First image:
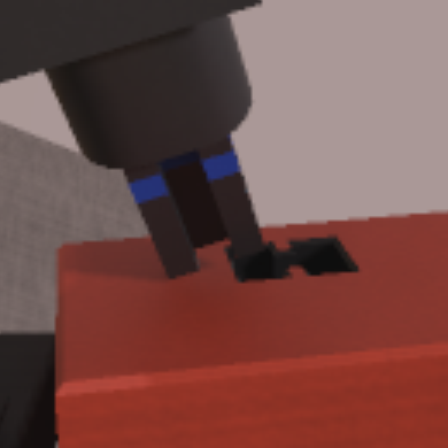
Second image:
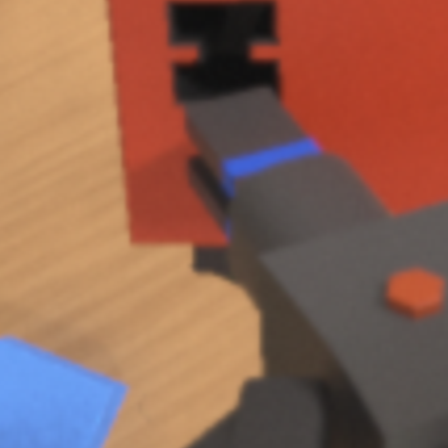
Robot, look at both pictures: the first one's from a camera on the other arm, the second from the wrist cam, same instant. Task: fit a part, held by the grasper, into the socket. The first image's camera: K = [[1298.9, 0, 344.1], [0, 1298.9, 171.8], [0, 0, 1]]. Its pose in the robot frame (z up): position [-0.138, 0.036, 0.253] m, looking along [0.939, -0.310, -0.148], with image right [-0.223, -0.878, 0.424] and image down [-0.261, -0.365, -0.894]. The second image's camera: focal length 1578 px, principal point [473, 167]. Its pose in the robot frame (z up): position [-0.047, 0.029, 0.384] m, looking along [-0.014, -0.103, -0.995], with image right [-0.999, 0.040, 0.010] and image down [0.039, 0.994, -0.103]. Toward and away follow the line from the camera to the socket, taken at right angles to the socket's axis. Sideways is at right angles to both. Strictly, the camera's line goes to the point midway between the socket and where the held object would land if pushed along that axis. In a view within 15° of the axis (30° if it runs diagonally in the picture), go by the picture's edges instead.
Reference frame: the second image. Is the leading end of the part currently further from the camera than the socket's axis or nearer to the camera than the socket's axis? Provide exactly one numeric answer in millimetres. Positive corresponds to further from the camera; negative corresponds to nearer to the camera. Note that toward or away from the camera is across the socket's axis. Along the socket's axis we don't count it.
6.5
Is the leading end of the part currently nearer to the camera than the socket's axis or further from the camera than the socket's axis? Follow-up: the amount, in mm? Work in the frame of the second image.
6.5 mm further
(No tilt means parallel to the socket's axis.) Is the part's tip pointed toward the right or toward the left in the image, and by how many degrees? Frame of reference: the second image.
Toward the left, 33°
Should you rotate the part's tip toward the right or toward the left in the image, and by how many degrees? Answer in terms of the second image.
Toward the right, 33°
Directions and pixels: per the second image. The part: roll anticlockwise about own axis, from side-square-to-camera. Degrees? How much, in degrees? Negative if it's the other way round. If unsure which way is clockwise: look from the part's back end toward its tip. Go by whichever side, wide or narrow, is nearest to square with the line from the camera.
-28
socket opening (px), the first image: [289, 258]
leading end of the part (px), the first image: [209, 231]
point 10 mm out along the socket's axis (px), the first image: [285, 154]
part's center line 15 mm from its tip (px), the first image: [166, 116]
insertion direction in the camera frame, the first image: [0.03, 0.97, 0.25]
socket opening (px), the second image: [224, 53]
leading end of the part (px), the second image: [226, 132]
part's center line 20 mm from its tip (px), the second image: [309, 243]
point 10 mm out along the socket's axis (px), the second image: [209, 83]
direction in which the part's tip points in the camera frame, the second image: [-0.49, -0.53, 0.69]
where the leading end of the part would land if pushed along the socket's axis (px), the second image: [230, 121]
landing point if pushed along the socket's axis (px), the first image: [211, 265]
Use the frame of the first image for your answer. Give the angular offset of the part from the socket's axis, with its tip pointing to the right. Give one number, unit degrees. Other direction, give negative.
11
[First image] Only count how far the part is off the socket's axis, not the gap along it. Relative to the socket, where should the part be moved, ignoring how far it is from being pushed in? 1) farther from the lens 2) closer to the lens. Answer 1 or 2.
1
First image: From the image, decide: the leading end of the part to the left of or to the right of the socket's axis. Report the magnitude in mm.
7.3 mm left
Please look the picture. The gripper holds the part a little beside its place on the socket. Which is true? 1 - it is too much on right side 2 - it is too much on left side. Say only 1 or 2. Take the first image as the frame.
2
